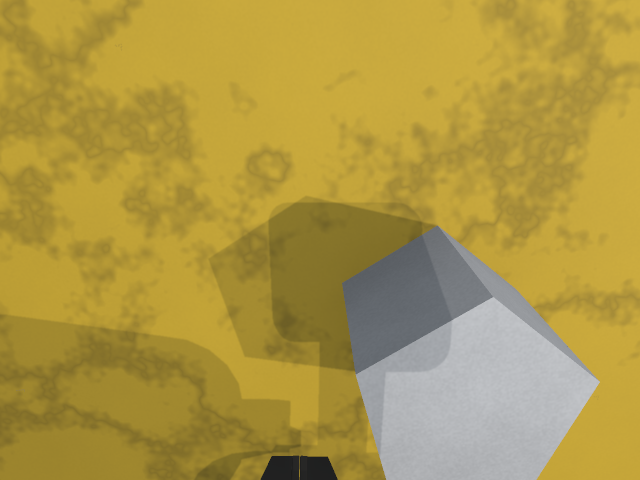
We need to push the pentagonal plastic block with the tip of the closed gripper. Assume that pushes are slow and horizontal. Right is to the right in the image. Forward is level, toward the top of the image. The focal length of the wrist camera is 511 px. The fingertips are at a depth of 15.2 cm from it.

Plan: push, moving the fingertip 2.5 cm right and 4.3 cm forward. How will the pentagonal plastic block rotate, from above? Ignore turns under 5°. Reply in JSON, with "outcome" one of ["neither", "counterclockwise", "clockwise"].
{"outcome": "clockwise"}

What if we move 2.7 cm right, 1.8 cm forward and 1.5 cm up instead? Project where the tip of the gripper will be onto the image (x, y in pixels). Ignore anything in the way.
(402, 449)
